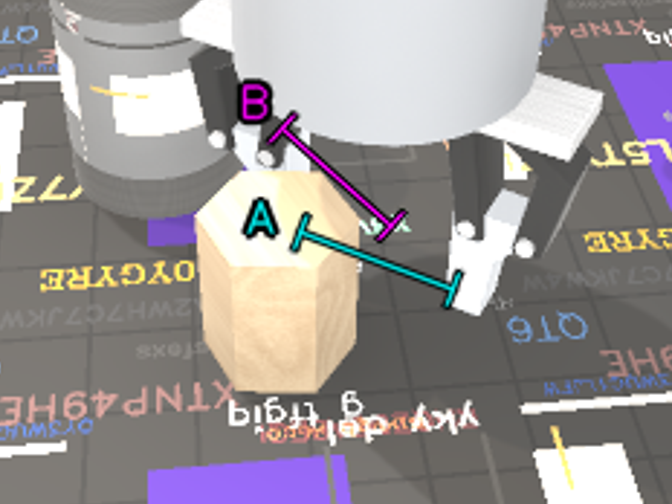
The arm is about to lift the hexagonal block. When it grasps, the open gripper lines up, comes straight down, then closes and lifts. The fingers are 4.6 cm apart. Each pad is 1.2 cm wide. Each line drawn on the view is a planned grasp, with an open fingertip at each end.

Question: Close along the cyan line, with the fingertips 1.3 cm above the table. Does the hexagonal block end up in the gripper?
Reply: No
